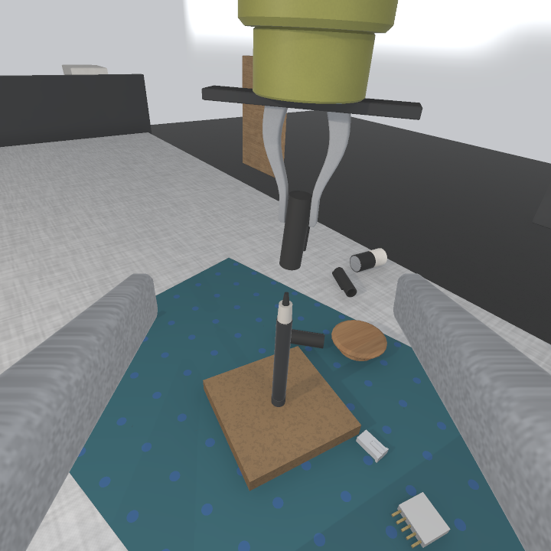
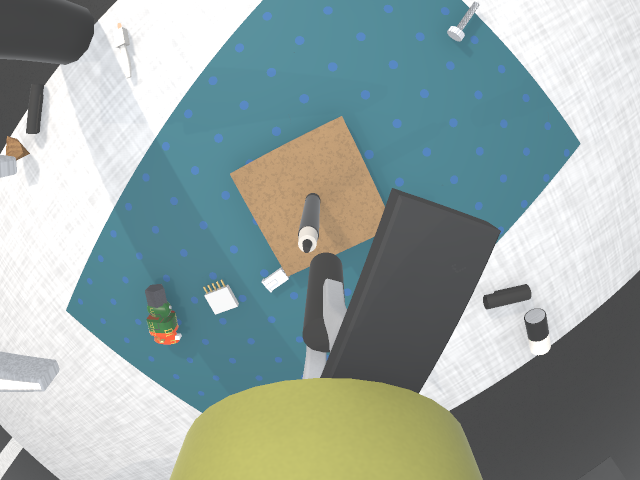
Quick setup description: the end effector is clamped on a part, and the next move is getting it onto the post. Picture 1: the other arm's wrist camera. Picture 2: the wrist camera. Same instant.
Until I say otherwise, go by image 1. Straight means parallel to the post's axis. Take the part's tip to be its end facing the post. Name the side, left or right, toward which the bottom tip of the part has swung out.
left
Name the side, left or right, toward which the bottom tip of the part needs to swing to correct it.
right
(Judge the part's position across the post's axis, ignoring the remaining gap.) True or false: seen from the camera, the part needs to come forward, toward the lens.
True
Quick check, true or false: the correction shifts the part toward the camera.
True
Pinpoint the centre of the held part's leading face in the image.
[289, 264]
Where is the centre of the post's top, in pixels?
[286, 293]
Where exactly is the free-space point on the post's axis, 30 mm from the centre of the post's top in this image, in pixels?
[289, 256]
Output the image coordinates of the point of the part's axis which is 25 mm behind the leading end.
[294, 233]
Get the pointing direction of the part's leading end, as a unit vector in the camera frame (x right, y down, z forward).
[-0.11, 0.82, 0.56]
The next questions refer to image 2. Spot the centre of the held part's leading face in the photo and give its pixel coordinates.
[326, 267]
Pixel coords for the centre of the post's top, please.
[306, 250]
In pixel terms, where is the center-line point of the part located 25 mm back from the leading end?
[325, 295]
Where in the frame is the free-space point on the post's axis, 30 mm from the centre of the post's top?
[303, 274]
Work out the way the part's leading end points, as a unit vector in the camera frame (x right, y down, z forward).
[0.02, -0.39, 0.92]
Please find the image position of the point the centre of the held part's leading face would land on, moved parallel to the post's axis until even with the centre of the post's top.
[325, 253]
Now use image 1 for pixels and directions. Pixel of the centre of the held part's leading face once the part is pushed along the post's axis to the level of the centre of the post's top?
[288, 285]
